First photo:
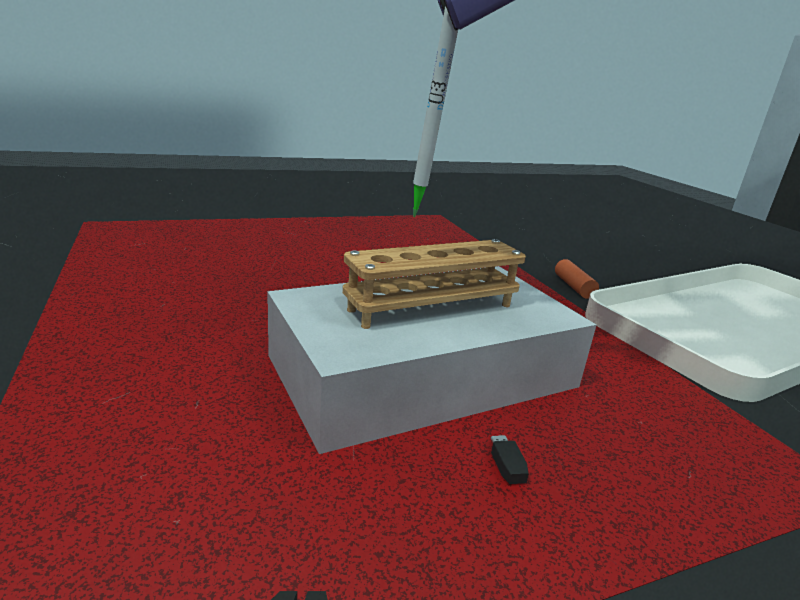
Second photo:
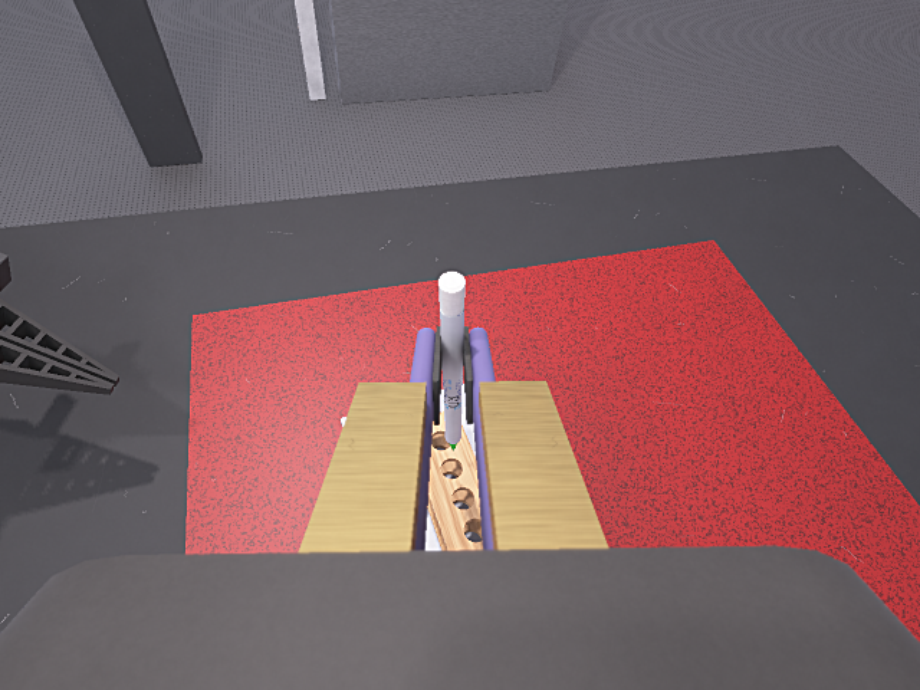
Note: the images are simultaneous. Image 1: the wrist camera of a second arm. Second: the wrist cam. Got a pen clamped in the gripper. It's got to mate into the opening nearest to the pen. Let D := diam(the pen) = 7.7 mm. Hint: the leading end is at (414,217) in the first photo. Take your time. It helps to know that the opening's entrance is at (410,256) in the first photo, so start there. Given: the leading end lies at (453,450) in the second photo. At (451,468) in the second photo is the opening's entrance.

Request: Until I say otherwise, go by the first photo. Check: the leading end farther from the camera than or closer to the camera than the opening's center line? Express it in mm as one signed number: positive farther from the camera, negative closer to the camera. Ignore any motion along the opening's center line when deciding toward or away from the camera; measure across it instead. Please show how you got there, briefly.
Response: The first photo: leading end at (414,217), opening at (410,256)
The second photo: leading end at (453,450), opening at (451,468)
Let g be the gap along the axis, d the offset away from the first photo's camera, and s the offset to the right in the first photo
s ≈ -0.1 mm
In the first photo it looks 20.8 mm out along the axis: 0.94 g + 0.34 d = 20.8
In the second photo it looks -0.7 mm across the axis (right is positive): 1.0 d - 0.02 s = -0.7
Solving: g = 22.4 mm, d = -0.7 mm
Answer: -0.7

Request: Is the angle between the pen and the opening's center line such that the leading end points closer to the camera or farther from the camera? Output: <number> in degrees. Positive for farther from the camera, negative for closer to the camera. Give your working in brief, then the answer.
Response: If it were straight, the pen would be seen about 74° from end-on
It's seen about 71° from end-on
Its upper end leans 74 - 71 = 3° closer to the camera, so its leading end points farther from the camera
Answer: 3

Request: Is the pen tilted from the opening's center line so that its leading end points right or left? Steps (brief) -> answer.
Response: Leading end at (414,217)
50 mm back along its center line: (432,120)
If it were straight, that would be at (424,118)
The difference has a component of 8.1 px right
At about 2.04 px/mm, that's 8.1 / 2.04 = 4.0 mm
Its upper end leans asin(4.0 / 50) = 5° that way, so its leading end points left
Answer: left
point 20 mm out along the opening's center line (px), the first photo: (414,221)
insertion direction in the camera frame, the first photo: [-0.09, 0.90, 0.42]
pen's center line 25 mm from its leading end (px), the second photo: (453,431)
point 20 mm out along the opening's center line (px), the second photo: (454,452)
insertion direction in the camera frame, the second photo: [-0.08, 0.59, 0.80]
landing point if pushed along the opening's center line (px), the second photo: (450,468)
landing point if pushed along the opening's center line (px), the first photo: (410,256)

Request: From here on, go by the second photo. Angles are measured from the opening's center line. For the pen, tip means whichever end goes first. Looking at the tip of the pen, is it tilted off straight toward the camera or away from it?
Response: Away

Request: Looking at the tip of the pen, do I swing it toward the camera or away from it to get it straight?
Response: Toward
